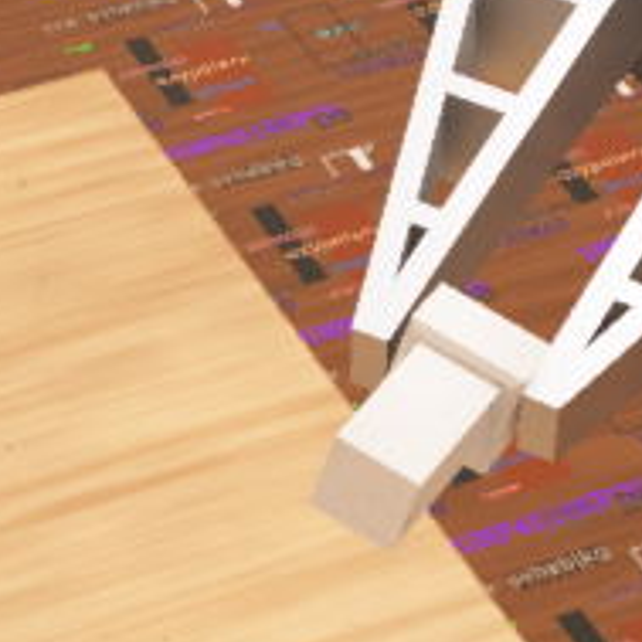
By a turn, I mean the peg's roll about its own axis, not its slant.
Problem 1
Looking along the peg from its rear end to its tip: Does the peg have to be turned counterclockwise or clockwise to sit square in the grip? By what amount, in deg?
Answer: Clockwise, 11°

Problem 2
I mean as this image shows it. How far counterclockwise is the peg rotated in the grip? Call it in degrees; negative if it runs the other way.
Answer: -11
